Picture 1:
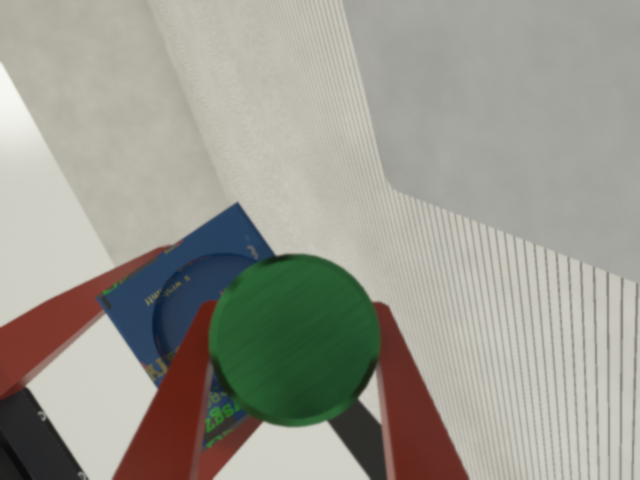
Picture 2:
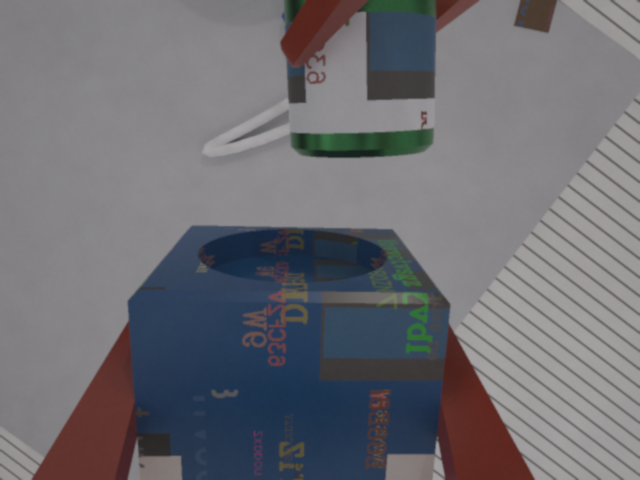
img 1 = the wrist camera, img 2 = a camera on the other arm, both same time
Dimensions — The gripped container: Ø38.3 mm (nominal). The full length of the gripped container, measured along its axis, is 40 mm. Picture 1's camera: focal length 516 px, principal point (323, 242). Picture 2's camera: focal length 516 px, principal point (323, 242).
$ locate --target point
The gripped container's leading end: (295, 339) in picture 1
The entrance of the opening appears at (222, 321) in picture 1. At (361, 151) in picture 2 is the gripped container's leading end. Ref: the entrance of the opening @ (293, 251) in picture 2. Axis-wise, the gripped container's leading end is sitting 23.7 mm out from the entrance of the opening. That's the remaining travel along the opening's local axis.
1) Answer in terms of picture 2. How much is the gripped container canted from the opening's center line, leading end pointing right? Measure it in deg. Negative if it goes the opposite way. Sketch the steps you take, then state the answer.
Leading end at (361, 151)
30 mm back along its center line: (359, 33)
If it were straight, that would be at (367, 33)
The difference has a component of 7.7 px left
At about 3.9 px/mm, that's 7.7 / 3.9 = 2.0 mm
Its rear end leans asin(2.0 / 30) = 4° that way, so its leading end points right
Answer: 4
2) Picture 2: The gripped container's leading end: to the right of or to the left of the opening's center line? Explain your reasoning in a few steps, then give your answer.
Leading end at (361, 151), opening at (293, 251)
Gap along the axis ≈ 23.7 mm
Pushed straight in, it lands at (357, 236)
Its miss has a component of 63.0 px right
Scale that way ≈ 3.75 px/mm
Offset = 63.0 / 3.75 = 16.8 mm
Answer: right
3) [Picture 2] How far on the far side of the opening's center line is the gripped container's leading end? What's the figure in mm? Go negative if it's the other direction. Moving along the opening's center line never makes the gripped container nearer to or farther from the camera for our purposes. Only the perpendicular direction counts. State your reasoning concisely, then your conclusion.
Leading end at (361, 151), opening at (293, 251)
Gap along the axis ≈ 23.7 mm
Pushed straight in, it lands at (357, 236)
Its miss has a component of 17.2 px to the far side
Scale that way ≈ 0.98 px/mm
Offset = 17.2 / 0.98 = 17.6 mm
Answer: 17.6
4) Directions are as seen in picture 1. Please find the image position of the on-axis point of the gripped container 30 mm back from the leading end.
(295, 338)
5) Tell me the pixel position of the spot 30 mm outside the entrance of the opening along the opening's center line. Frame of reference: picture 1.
(211, 322)
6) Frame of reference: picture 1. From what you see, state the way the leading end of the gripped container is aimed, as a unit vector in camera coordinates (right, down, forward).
[-0.05, 0.20, 0.98]
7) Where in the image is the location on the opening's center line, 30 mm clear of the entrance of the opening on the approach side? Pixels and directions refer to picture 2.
(295, 128)
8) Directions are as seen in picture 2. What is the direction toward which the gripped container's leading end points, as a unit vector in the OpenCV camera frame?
[0.03, 0.97, 0.26]
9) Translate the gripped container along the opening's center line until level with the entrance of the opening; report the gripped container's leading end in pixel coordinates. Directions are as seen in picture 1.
(293, 336)
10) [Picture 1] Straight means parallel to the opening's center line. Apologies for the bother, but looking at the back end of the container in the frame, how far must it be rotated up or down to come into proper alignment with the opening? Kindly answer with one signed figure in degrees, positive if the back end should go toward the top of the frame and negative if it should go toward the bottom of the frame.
-3°
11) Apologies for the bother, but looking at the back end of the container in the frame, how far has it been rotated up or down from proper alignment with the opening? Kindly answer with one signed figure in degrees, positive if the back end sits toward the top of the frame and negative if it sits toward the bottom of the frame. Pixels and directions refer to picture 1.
+3°
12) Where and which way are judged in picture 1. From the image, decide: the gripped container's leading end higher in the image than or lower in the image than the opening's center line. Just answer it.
lower
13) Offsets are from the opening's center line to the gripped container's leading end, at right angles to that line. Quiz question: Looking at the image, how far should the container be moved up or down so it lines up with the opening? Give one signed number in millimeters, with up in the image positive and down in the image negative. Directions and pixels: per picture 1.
+5.0 mm
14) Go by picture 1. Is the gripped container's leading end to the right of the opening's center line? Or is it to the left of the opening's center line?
right
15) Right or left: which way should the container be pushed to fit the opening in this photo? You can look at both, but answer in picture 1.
It should be pushed to the left.
